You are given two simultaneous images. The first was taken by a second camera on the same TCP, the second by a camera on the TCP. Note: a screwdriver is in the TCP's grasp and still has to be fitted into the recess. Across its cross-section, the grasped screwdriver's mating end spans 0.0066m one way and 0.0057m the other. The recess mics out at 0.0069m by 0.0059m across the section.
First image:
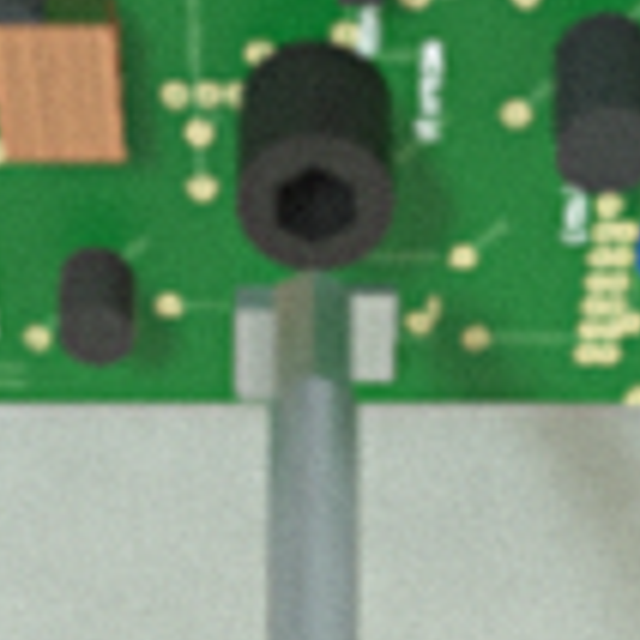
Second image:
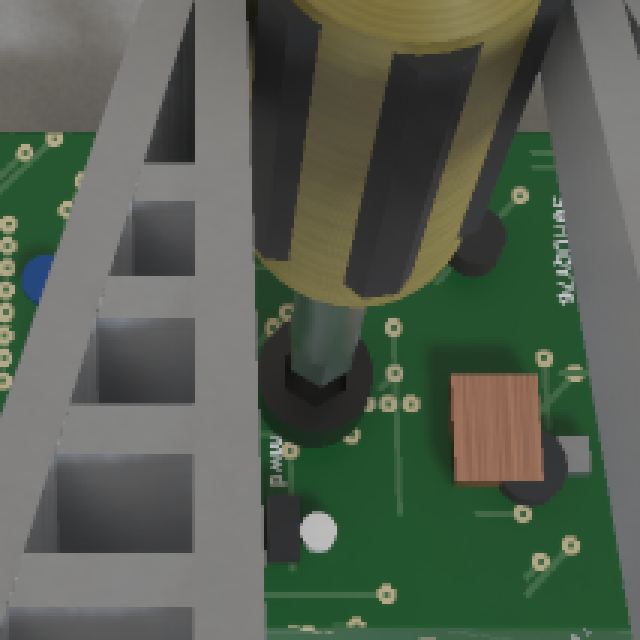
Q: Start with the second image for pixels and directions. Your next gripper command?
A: It's lined up and straight, so guide it straight in.
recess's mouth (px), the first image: (315, 205)
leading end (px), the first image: (313, 301)
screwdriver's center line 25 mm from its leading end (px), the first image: (312, 591)
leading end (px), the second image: (319, 353)
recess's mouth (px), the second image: (315, 372)
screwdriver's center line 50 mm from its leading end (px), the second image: (347, 217)
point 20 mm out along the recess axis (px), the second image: (324, 327)
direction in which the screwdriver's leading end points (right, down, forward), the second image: [0.00, 0.45, 0.89]
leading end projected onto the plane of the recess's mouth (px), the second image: (316, 372)
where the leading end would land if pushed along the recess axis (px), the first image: (313, 206)
